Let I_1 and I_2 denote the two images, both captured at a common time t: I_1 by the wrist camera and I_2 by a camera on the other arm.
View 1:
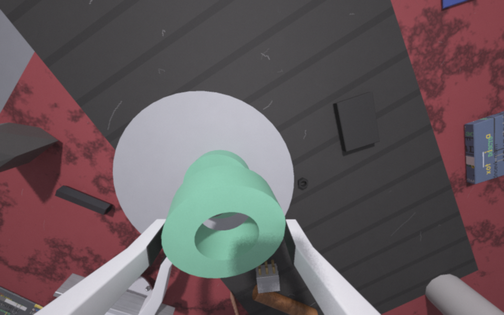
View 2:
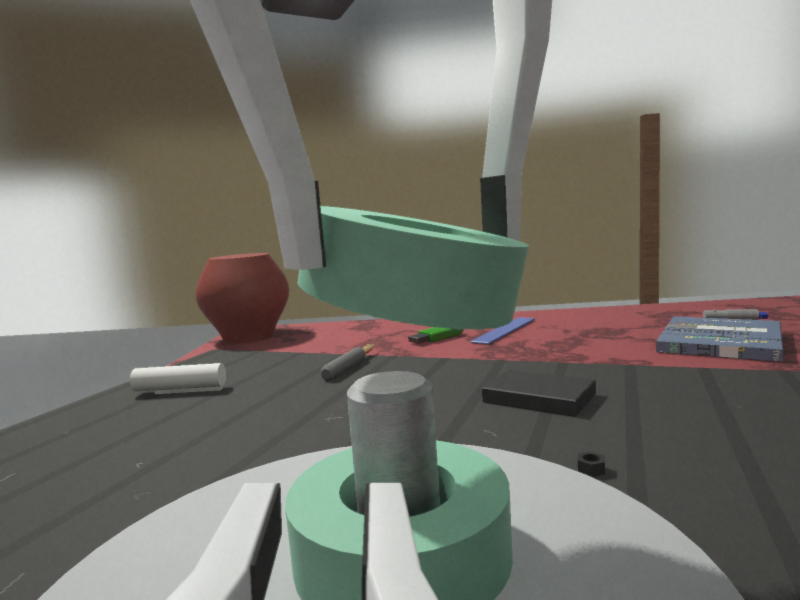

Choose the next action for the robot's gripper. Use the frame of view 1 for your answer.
Tilt the grasped item's rear end 12.1° left and 7.0° toward the camera, pivoting on its leading end. Move the grasped item 10.2 mm left and 10.5 mm away from the camera. Then guide it straight on.
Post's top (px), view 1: (211, 204)
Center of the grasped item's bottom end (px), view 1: (225, 210)
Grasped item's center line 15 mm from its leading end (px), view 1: (227, 228)
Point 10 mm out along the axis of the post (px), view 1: (208, 211)
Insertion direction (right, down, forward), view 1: [-0.04, -0.24, 0.97]
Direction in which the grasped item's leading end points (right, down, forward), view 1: [-0.20, -0.41, 0.89]
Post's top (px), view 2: (389, 381)
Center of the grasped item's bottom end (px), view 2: (405, 297)
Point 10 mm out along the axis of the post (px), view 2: (386, 346)
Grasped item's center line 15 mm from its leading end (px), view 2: (414, 246)
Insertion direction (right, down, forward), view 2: [0.07, 0.98, 0.16]
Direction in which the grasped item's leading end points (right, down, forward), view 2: [-0.17, 0.96, 0.20]
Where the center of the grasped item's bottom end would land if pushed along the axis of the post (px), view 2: (410, 366)
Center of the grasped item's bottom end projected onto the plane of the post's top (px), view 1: (228, 195)
